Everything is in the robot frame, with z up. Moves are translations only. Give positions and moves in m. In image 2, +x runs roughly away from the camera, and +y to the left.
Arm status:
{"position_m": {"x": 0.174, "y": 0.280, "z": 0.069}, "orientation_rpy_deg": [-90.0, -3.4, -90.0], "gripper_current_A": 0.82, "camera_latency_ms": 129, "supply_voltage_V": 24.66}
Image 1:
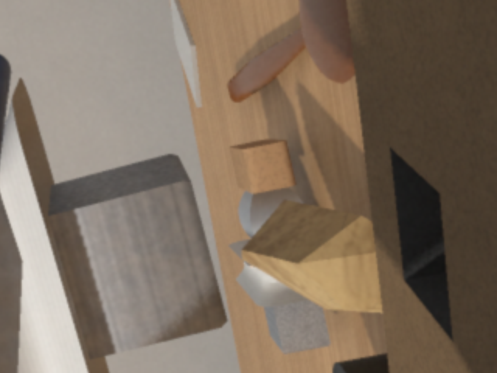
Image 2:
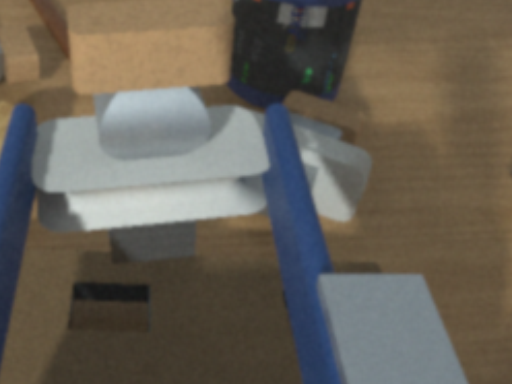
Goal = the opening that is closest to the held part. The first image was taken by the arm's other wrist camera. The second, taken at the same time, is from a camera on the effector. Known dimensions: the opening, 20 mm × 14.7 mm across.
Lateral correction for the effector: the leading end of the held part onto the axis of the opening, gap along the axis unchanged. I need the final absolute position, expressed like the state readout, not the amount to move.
{"x": 0.177, "y": 0.288, "z": 0.069}
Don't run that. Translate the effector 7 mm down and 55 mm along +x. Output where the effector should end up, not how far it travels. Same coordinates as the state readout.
{"x": 0.229, "y": 0.280, "z": 0.062}
